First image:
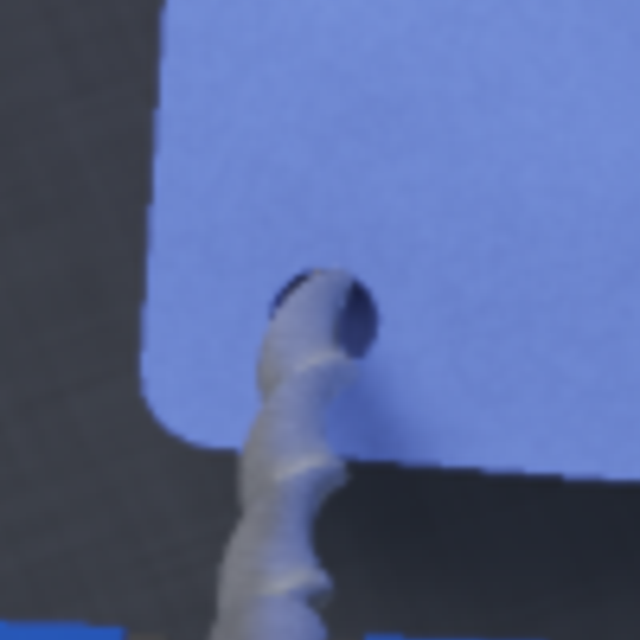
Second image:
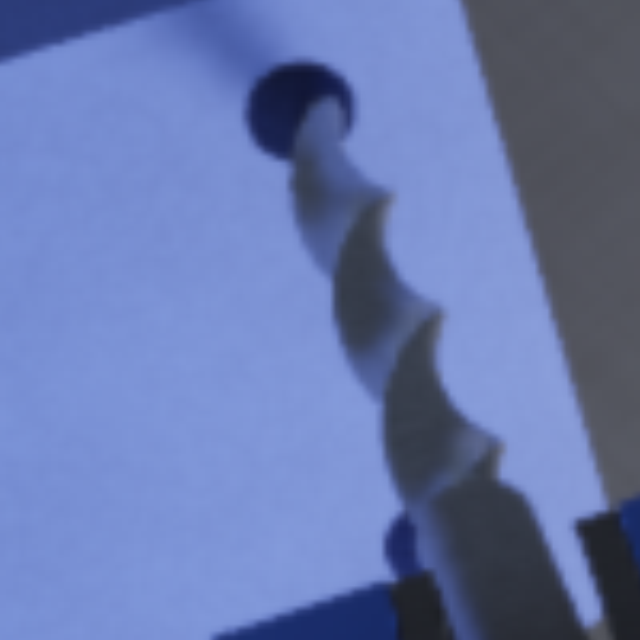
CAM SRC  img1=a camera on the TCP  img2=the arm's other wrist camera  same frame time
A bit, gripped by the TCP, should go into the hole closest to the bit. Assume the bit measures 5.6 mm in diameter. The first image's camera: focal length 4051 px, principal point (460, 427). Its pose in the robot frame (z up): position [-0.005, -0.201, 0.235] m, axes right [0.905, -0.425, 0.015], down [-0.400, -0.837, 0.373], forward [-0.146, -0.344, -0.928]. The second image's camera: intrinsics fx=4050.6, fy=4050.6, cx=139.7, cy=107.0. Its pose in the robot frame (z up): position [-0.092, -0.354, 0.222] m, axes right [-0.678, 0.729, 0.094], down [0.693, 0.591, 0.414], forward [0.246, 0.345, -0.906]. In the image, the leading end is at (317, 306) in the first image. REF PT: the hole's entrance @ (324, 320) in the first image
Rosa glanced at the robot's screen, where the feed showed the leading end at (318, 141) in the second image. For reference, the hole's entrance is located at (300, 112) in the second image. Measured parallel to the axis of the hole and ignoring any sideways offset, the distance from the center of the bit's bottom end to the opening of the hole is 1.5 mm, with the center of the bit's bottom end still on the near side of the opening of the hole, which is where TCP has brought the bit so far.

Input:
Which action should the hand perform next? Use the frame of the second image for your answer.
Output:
Shift the bit 1.3 mm towards the camera. Then slide it straight in.
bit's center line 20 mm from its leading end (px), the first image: (298, 445)
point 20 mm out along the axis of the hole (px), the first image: (318, 455)
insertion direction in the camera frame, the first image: [-0.02, -0.37, 0.93]
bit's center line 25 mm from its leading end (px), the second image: (400, 344)
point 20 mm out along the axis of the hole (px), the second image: (351, 276)
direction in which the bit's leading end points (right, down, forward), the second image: [-0.12, -0.39, 0.91]
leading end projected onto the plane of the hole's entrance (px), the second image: (314, 130)
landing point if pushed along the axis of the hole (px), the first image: (318, 297)
